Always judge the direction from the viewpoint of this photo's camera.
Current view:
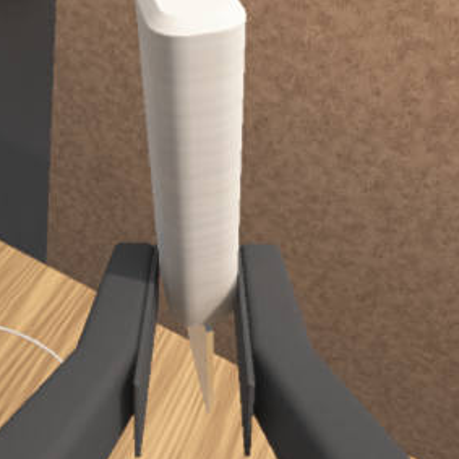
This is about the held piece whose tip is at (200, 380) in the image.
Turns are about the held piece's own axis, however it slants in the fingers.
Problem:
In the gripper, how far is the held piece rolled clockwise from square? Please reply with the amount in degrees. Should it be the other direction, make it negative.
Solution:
-15
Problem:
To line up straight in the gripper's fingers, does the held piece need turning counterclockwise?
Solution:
no
